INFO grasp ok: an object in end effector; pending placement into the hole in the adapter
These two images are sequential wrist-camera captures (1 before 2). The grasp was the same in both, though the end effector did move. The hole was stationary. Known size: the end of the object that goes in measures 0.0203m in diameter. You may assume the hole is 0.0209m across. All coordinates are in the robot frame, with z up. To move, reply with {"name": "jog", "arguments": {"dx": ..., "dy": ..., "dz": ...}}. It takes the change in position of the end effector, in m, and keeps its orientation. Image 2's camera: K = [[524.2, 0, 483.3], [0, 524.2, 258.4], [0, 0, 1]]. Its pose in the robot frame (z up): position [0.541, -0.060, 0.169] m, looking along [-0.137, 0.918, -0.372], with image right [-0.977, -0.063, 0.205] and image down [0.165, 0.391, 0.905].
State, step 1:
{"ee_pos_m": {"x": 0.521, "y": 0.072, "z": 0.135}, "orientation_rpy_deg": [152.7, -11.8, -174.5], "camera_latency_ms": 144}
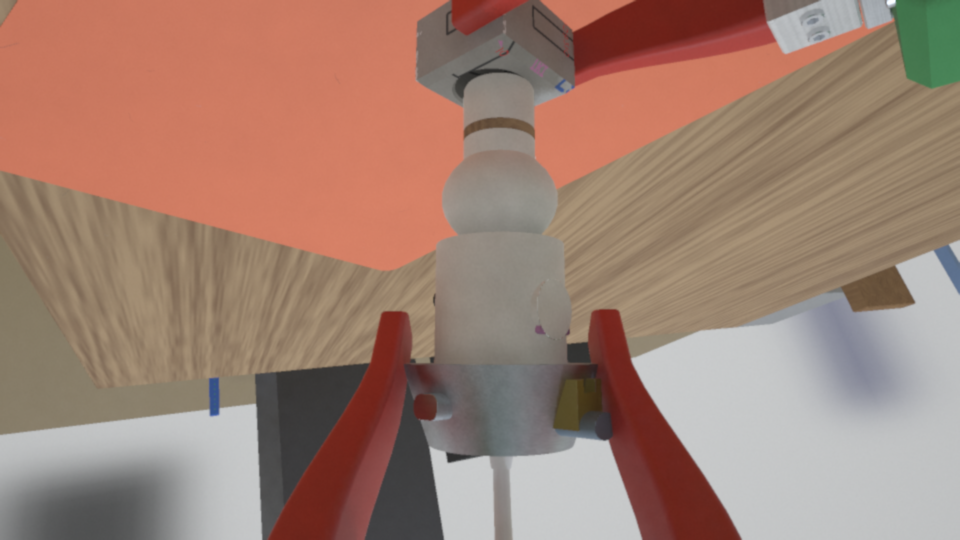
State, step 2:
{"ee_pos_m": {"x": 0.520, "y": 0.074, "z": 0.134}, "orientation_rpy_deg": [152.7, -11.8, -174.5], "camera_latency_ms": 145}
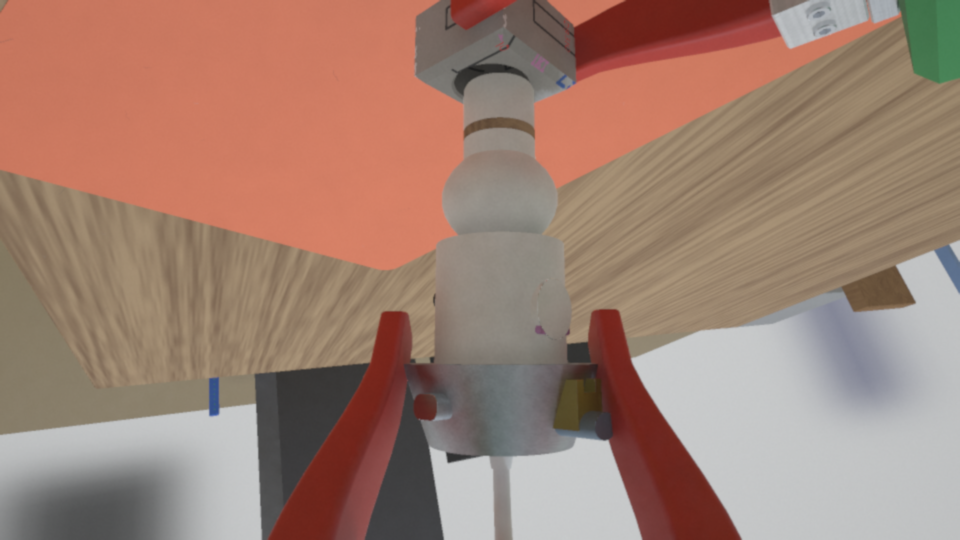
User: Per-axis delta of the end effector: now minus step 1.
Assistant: {"x": -0.001, "y": 0.002, "z": -0.001}

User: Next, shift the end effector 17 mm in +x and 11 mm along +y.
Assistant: {"name": "jog", "arguments": {"dx": 0.017, "dy": 0.011, "dz": 0.000}}
